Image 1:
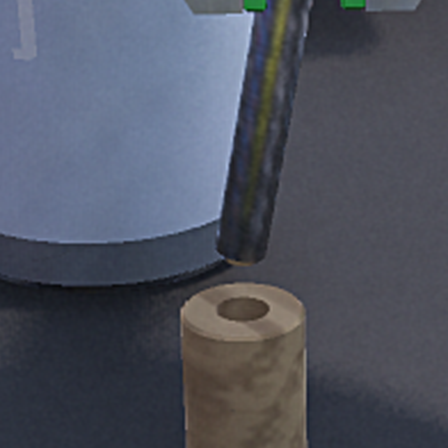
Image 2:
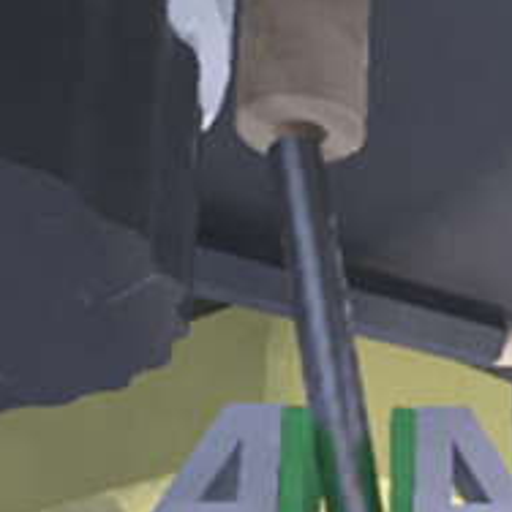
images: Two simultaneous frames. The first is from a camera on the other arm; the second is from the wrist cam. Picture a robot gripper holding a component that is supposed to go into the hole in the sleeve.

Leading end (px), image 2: (292, 141)

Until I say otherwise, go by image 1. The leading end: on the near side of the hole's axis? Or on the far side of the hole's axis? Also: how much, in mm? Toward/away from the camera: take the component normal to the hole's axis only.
4.7 mm to the far side

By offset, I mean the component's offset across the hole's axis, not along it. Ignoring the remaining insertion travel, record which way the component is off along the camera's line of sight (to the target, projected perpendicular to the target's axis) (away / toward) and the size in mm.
Away, 4.7 mm
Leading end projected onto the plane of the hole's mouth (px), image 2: (294, 108)
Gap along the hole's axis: 3.6 mm
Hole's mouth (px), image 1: (242, 309)
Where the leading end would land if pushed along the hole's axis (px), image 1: (240, 289)
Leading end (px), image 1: (239, 258)
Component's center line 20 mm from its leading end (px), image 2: (323, 328)
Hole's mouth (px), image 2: (300, 133)
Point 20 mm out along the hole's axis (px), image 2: (292, 314)
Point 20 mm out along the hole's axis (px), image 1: (237, 129)

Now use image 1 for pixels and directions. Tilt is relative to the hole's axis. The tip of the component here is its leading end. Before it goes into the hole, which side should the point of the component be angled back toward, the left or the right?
It should be angled back toward the right.

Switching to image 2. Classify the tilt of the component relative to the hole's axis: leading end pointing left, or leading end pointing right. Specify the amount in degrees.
11° left
